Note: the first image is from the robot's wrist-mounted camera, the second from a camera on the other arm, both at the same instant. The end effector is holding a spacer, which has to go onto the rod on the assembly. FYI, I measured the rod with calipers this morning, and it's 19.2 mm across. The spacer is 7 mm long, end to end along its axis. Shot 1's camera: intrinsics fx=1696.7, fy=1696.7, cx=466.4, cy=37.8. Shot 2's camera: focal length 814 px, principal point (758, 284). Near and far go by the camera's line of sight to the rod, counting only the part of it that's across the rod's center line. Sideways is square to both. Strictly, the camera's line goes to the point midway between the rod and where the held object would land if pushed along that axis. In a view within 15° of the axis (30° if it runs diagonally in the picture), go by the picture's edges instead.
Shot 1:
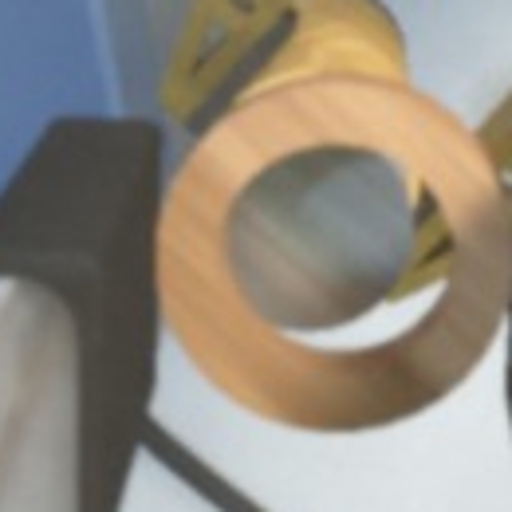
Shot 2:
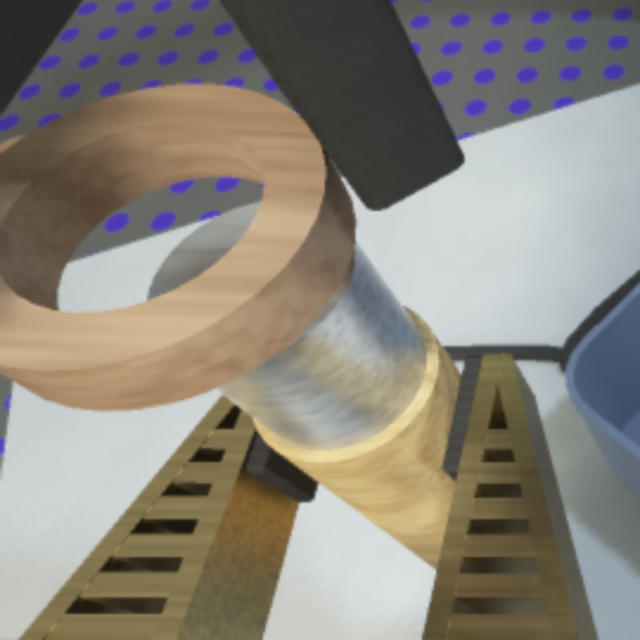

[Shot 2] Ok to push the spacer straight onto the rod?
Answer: No. Shift the spacer 3.2 mm right and 0.5 mm away from the camera. Then push it straight on.
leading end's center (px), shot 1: (340, 239)
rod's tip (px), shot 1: (307, 229)
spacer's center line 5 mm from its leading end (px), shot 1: (337, 254)
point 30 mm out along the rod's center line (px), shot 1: (292, 337)
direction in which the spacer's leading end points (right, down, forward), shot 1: [-0.02, -0.14, 0.99]
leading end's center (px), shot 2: (183, 260)
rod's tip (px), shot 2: (252, 277)
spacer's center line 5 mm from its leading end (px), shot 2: (149, 225)
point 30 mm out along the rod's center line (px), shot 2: (15, 26)
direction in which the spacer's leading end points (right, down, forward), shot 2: [-0.03, 0.56, 0.83]
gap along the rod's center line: 6.8 mm
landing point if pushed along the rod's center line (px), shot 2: (225, 301)
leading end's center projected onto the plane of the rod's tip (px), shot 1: (341, 218)
